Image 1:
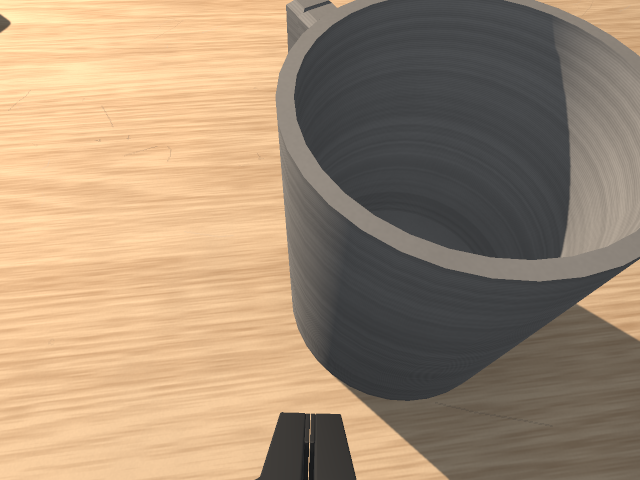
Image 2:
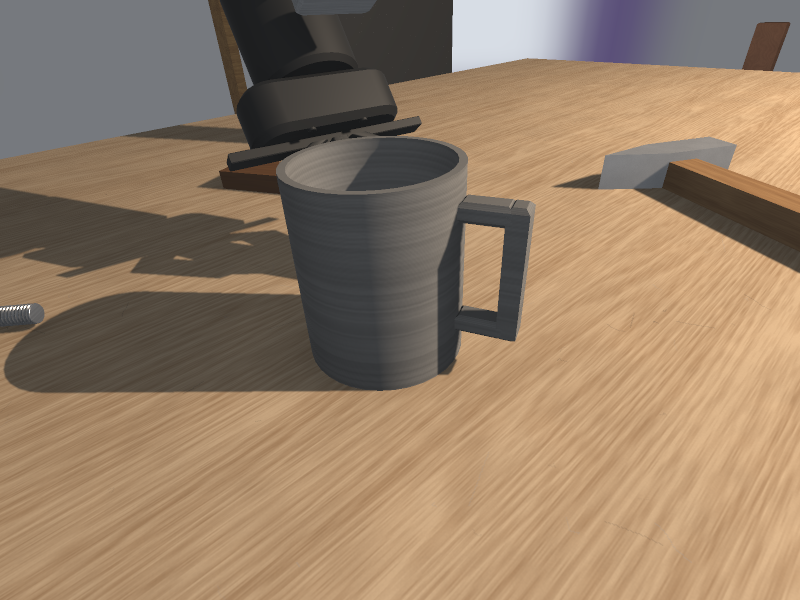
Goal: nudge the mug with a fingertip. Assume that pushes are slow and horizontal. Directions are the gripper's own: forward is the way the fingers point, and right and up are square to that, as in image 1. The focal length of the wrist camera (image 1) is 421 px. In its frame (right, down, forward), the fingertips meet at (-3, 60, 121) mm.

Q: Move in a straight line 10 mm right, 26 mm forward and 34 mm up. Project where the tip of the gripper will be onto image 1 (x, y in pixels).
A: (342, 309)

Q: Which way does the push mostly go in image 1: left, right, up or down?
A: up

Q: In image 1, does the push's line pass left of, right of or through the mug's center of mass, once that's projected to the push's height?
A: Left of it

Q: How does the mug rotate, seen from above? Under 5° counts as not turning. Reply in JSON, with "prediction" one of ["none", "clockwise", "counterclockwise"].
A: {"prediction": "clockwise"}

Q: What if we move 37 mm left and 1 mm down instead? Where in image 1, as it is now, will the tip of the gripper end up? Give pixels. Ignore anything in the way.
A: (181, 447)

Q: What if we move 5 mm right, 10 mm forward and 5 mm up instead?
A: (326, 412)

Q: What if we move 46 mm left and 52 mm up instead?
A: (147, 262)

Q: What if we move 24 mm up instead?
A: (312, 367)
